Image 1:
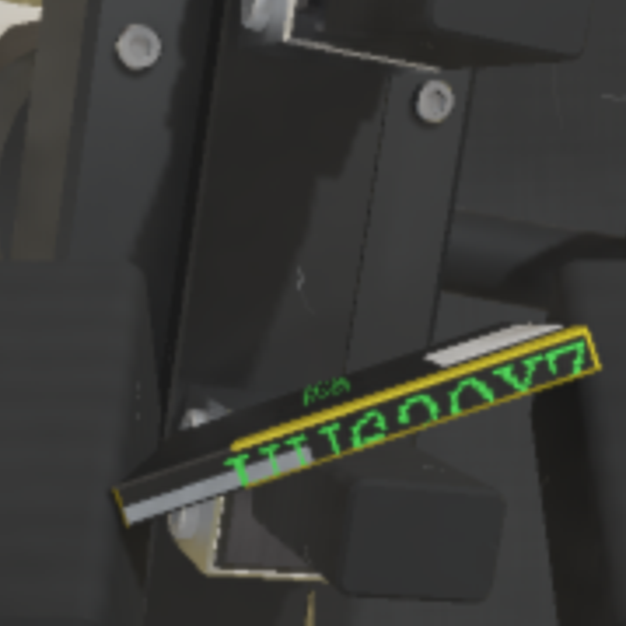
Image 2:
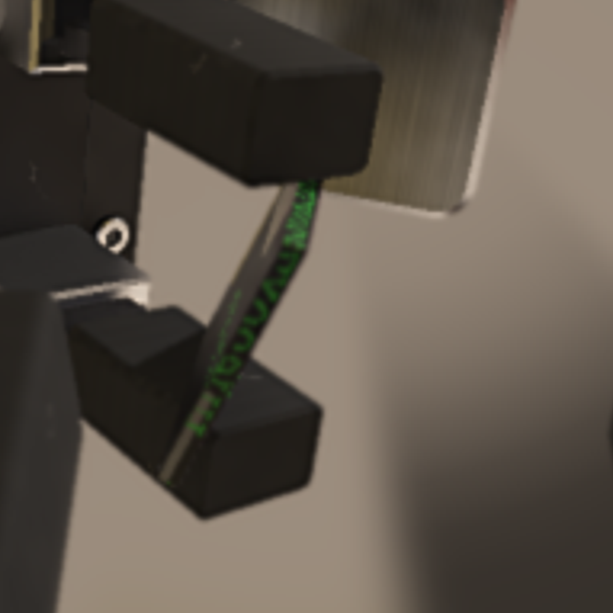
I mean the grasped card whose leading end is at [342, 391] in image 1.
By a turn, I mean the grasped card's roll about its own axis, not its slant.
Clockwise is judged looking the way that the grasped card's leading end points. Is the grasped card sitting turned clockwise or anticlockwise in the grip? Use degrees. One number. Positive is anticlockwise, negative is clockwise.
19
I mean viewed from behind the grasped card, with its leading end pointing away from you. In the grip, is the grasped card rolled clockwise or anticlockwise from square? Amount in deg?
19° anticlockwise
